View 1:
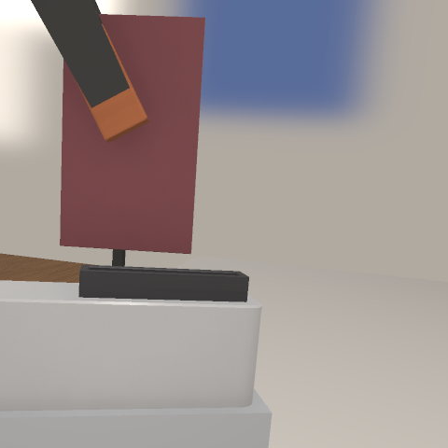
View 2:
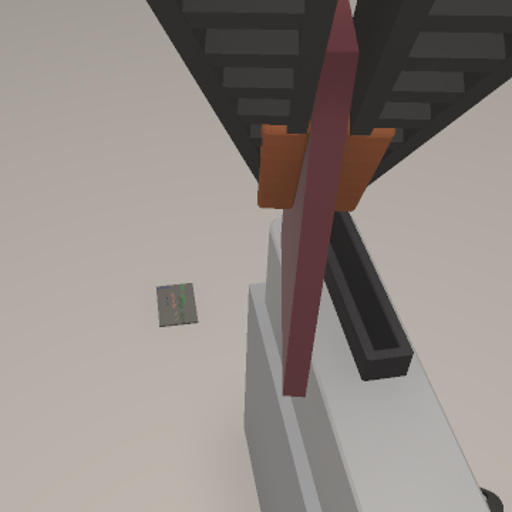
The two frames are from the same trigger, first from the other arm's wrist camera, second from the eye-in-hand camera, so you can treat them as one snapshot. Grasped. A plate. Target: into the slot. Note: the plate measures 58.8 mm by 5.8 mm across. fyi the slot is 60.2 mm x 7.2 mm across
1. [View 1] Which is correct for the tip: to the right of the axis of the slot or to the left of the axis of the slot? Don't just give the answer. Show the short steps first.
Tip at (126, 249), slot at (165, 270)
Gap along the axis ≈ 4.8 mm
Pushed straight in, it lands at (125, 259)
Its miss has a component of 40.4 px to the left
Scale that way ≈ 2.35 px/mm
Offset = 40.4 / 2.35 = 17.2 mm
So: left
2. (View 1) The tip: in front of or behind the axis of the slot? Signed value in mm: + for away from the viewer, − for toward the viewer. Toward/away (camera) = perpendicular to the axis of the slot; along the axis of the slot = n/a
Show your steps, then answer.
View 1: tip at (126, 249), slot at (165, 270)
View 2: tip at (291, 305), slot at (353, 269)
Let g be the gap along the axis, d the offset away from view 1's camera, and s the offset to the right in view 1
s ≈ -17.2 mm
In view 1 it looks 8.5 mm out along the axis: 0.98 g + 0.18 d + 0.01 s = 8.5
In view 2 it looks -15.1 mm across the axis (right is positive): -0.94 d - 0.35 s = -15.1
Solving: g = 4.7 mm, d = 22.5 mm
So: 22.5
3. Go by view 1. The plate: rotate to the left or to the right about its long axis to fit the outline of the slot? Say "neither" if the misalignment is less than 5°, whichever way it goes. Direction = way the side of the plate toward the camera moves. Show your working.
Across its tip, its midline runs from (61, 245) to (191, 253)
Matched to the slot, that would run from (58, 246) to (190, 251)
So it's rolled about 13° to the left
So: right
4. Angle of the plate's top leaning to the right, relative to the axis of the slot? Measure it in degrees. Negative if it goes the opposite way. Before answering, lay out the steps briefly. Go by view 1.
Tip at (126, 249)
50 mm back along its center line: (130, 135)
If it were straight, that would be at (132, 135)
The difference has a component of 1.7 px to the left
At about 2.32 px/mm, that's 1.7 / 2.32 = 0.7 mm
Its top leans asin(0.7 / 50) = 1° that way, so its tip points to the right
So: -1
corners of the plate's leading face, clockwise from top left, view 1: (59, 245), (64, 244), (191, 252), (191, 254)
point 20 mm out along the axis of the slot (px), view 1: (168, 221)
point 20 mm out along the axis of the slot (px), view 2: (362, 223)
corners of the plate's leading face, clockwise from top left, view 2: (281, 233), (299, 234), (305, 397), (282, 396)
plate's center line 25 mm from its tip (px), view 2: (298, 246)
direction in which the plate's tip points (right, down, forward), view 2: [0.03, 0.74, 0.67]
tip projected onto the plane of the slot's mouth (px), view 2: (290, 316)
